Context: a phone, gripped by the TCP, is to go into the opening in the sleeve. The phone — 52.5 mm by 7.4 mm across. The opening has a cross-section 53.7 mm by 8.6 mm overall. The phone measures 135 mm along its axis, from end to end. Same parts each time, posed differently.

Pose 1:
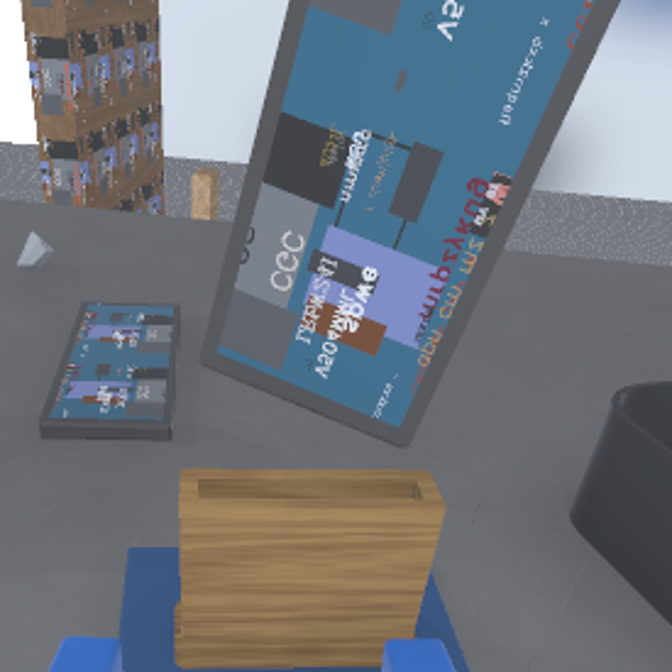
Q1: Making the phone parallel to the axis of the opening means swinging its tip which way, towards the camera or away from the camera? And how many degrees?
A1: Away, 2.3°
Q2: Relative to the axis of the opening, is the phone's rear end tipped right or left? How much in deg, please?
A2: Right, 13.2°
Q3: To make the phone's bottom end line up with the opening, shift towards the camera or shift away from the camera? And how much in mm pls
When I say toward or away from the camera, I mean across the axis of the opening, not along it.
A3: Towards, 9.2 mm
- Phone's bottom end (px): (304, 403)

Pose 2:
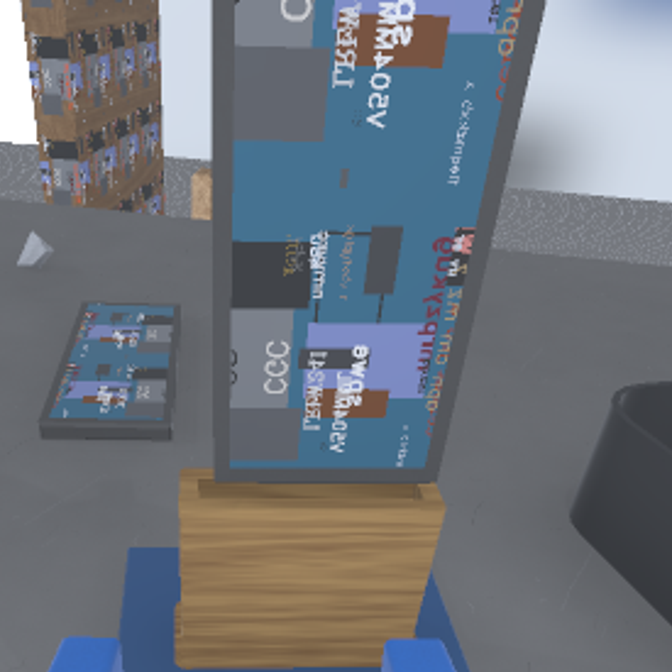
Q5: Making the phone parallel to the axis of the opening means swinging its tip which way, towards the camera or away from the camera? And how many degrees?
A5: Towards, 0.6°
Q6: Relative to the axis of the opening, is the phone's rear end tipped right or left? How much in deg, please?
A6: Left, 0.9°
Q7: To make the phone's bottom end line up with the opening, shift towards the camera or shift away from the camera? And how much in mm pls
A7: Towards, 0.6 mm
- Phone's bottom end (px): (323, 477)

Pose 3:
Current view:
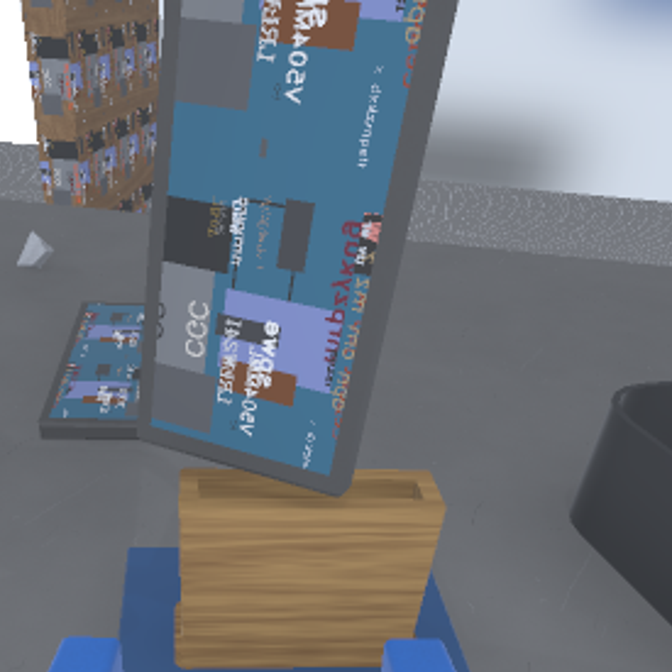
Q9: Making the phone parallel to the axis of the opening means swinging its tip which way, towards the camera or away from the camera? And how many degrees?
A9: Away, 10.6°
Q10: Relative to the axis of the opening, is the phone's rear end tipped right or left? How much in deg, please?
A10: Right, 4.7°
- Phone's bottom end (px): (240, 465)

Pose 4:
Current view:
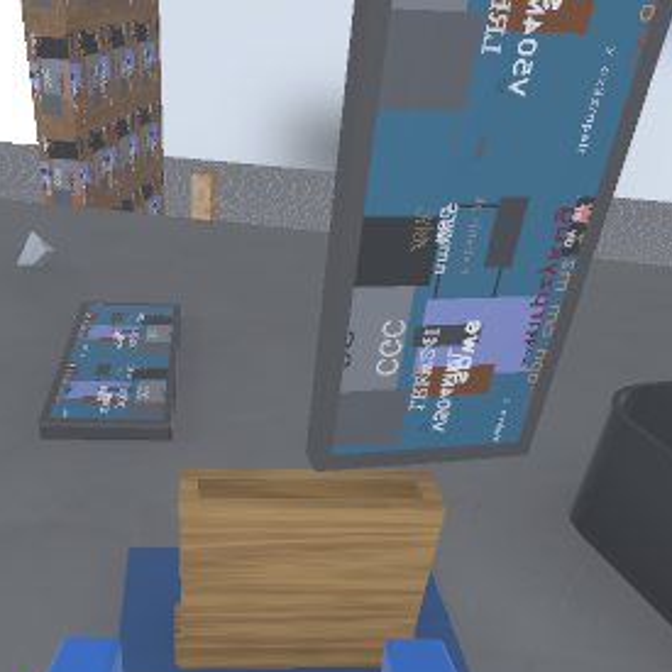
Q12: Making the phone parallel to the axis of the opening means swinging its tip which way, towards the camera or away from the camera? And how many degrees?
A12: Towards, 0.4°
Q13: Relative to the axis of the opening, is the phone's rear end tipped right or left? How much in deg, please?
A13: 0.0°
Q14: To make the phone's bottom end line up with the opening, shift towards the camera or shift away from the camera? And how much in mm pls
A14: Towards, 6.3 mm
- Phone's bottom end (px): (416, 458)

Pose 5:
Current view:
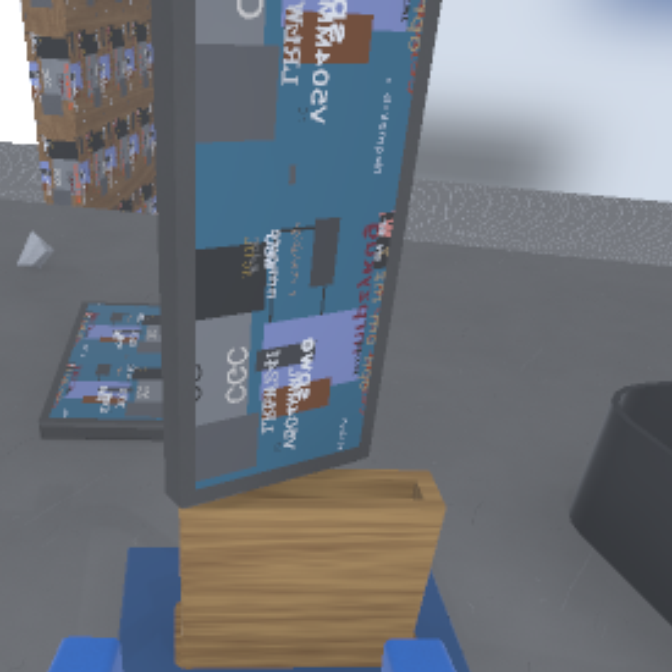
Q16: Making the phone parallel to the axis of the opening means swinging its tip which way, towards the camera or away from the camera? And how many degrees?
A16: Away, 2.4°
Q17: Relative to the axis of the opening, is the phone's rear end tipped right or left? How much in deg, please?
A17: Left, 0.2°
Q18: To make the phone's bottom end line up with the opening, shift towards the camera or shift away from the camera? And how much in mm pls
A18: Away, 1.2 mm
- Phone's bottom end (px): (271, 478)

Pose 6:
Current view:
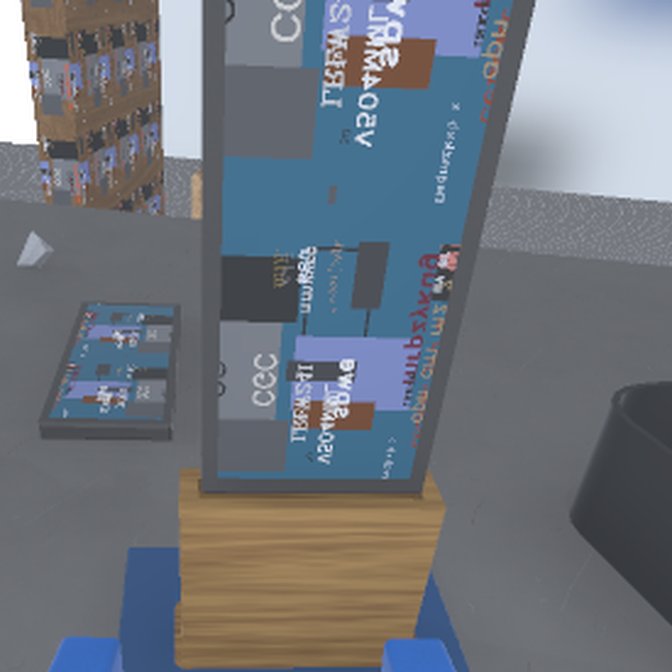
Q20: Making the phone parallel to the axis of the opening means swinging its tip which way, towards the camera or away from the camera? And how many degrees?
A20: 0.0°
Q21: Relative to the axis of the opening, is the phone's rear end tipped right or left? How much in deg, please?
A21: 0.0°
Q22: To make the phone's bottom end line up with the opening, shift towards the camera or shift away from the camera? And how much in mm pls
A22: 0.0 mm
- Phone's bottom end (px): (310, 488)

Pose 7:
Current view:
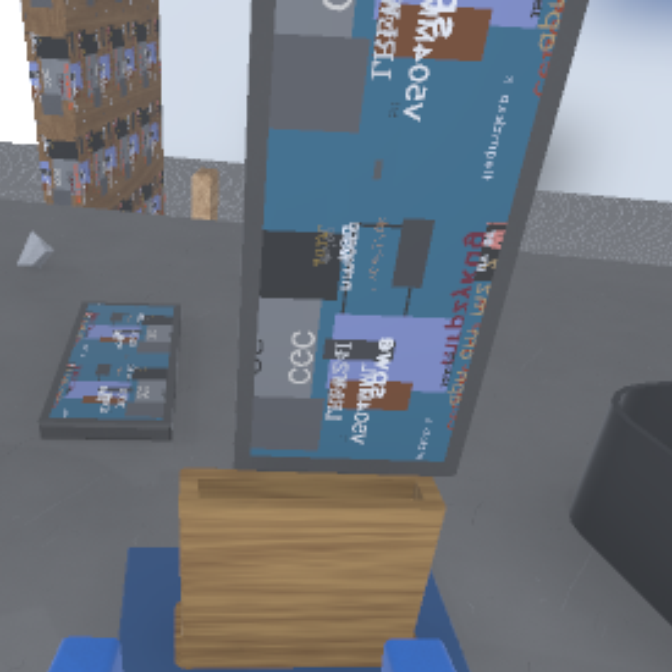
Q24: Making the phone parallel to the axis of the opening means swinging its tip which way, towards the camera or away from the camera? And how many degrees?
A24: Towards, 1.9°
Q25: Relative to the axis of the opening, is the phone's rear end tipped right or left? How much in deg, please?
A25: Right, 0.5°
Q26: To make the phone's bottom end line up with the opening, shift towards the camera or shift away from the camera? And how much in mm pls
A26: Towards, 3.6 mm
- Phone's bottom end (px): (343, 468)

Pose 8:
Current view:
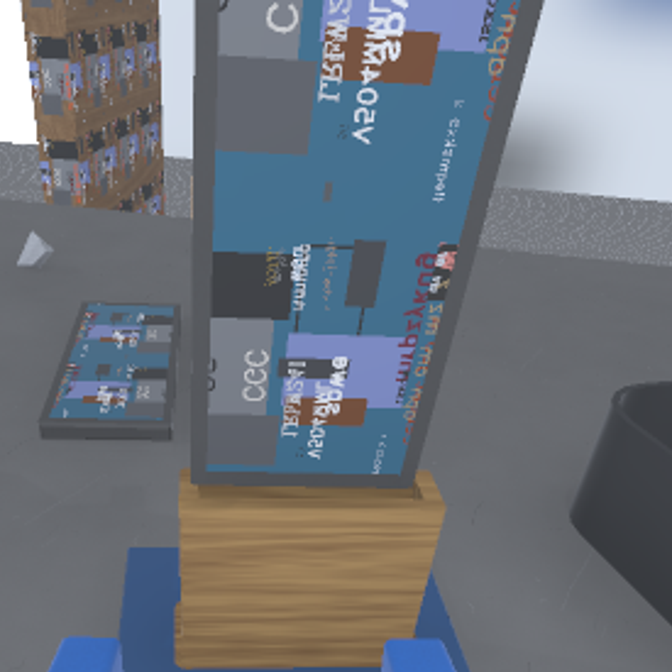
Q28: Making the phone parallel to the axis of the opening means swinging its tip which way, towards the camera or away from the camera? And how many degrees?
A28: Towards, 4.2°
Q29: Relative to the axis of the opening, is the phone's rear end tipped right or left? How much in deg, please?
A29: Right, 1.6°
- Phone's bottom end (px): (300, 480)
